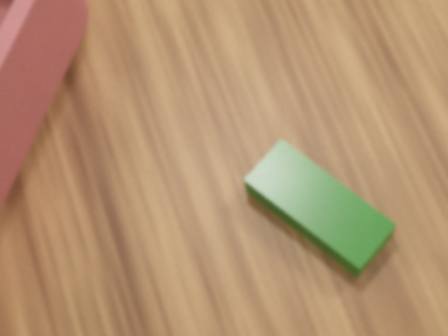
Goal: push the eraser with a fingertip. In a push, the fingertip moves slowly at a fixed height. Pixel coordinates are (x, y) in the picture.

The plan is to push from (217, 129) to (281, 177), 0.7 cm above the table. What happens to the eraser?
It slides along with almost no turn.
